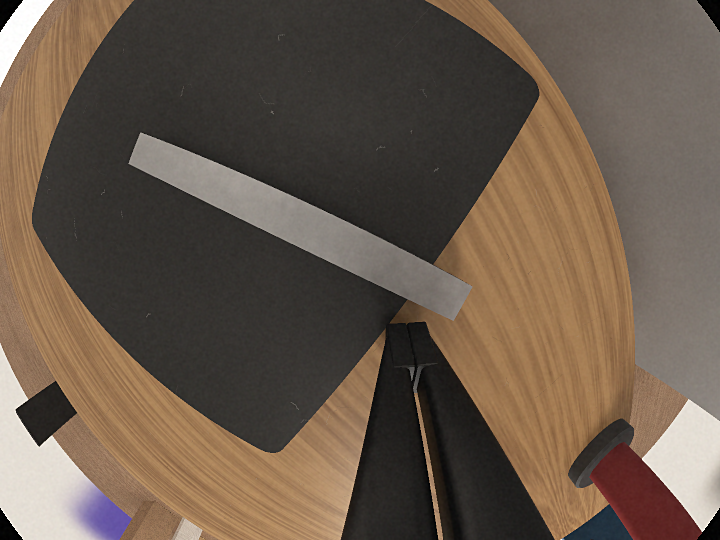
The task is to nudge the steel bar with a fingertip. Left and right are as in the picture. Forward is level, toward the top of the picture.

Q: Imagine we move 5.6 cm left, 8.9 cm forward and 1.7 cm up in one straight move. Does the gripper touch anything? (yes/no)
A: yes
